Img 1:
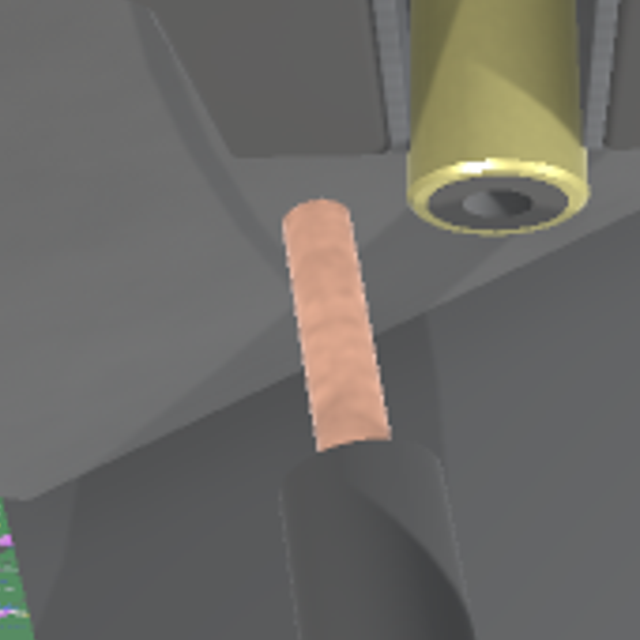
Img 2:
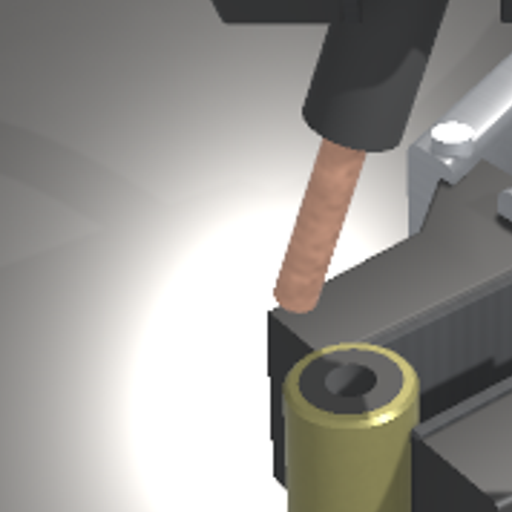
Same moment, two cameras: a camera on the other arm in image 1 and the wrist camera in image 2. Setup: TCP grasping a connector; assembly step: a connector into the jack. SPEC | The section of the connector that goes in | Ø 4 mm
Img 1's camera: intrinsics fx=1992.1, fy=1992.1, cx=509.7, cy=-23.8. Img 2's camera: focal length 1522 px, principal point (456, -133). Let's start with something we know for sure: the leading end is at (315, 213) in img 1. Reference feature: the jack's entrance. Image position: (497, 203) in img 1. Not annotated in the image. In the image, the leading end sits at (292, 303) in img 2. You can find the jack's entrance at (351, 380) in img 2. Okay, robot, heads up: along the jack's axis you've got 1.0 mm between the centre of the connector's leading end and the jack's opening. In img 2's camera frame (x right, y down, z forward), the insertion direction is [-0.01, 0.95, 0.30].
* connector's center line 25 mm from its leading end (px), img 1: (381, 604)
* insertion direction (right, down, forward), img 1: [-0.02, -0.87, 0.48]
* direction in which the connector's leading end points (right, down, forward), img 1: [-0.20, -0.72, 0.67]
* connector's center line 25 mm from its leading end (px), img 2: (376, 50)
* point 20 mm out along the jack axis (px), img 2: (348, 160)
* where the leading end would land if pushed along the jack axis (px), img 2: (293, 313)
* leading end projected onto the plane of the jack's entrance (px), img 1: (315, 197)
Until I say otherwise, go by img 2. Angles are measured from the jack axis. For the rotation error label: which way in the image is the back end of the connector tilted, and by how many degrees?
Right, 17°
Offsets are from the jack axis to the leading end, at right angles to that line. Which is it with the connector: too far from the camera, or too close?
Too far from the camera, 10 mm.
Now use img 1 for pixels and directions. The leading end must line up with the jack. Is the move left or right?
right
